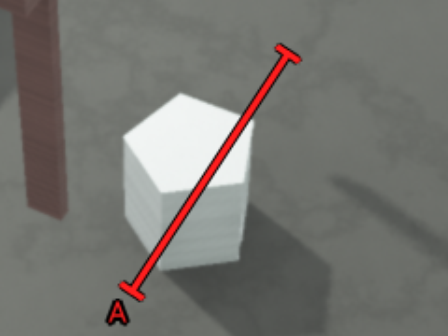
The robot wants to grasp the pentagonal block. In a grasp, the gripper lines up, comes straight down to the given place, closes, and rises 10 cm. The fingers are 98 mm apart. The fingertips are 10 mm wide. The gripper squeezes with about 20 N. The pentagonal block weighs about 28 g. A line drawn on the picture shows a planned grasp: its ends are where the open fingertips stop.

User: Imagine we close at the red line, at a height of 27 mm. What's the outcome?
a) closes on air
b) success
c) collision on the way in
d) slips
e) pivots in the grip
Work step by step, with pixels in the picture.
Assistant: Open fingertips: (132, 291) and (287, 53)
Way in: clear.
The fingers overlap it by 8 mm from their tips.
Width at the pads: 32 mm
Once gripped, the pads press on it about 20° from head-on.
Weight: about 28 g
Center of mass: (191, 185), 6 mm horizontally from the middle of where it's gripped
The pads can hold that.
Answer: b
